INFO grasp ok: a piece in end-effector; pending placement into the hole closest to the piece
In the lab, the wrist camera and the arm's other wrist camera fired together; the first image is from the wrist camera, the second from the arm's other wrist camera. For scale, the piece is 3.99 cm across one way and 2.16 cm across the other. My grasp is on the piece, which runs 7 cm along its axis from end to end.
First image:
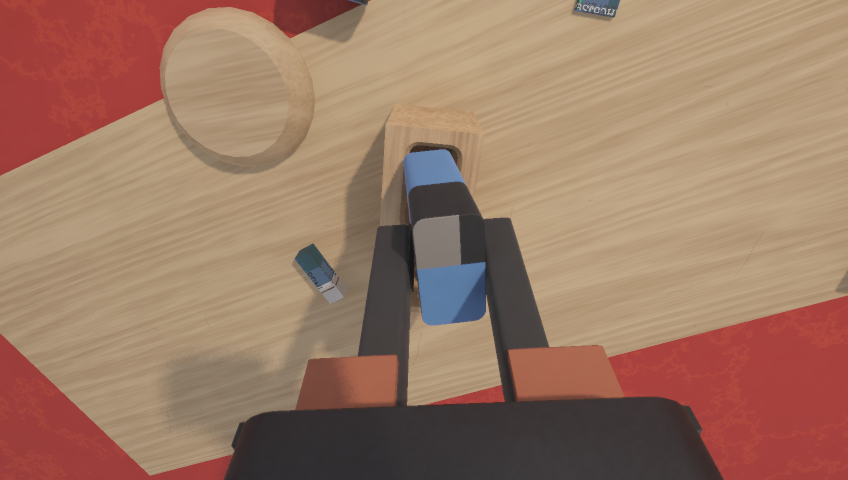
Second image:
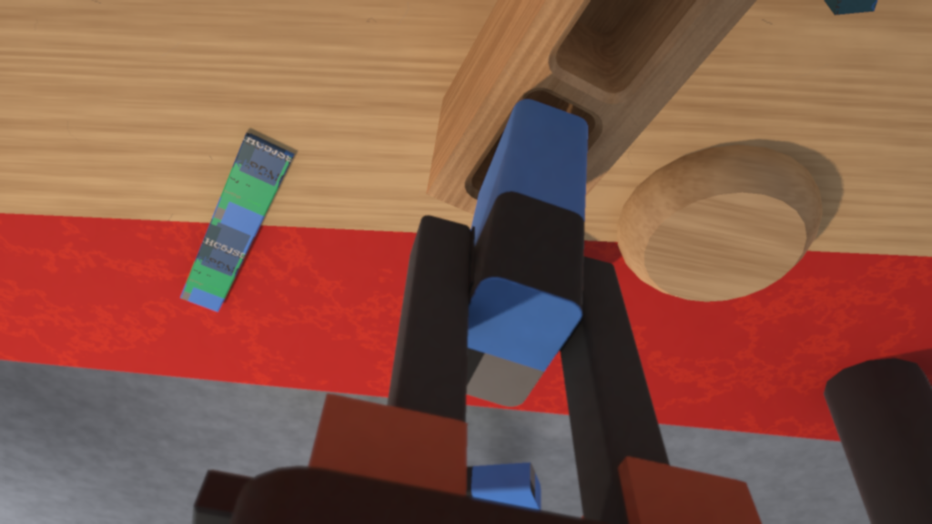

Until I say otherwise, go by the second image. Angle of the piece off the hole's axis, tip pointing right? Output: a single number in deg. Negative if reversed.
+5

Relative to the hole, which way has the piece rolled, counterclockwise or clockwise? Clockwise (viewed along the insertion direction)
counterclockwise

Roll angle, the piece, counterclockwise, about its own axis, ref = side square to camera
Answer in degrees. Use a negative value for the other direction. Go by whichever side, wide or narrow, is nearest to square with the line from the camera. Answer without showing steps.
-14

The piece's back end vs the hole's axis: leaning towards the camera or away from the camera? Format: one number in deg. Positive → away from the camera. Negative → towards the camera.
-3

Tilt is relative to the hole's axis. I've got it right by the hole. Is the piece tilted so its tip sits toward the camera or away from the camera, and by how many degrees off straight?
Tip away from the camera, 3°

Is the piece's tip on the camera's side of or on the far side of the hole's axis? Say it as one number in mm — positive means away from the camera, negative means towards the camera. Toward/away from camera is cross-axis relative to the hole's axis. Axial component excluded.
-0.1
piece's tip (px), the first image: (430, 193)
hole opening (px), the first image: (429, 190)
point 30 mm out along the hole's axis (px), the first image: (429, 216)
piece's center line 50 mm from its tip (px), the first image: (443, 244)
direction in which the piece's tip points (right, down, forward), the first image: [-0.07, -0.46, 0.88]
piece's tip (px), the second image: (530, 164)
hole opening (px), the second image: (530, 158)
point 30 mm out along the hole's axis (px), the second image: (530, 227)
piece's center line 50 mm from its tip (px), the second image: (512, 284)
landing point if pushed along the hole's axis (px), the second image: (530, 158)
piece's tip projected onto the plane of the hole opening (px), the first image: (430, 190)
